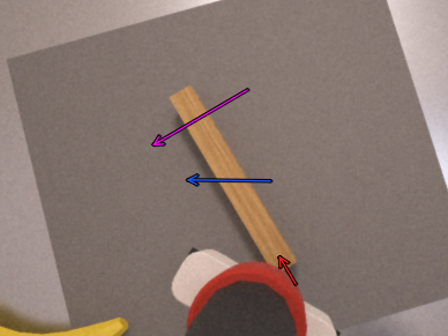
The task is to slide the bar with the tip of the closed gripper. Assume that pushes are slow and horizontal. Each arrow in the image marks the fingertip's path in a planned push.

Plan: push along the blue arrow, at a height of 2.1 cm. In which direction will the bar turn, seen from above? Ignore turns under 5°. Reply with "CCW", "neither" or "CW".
CW
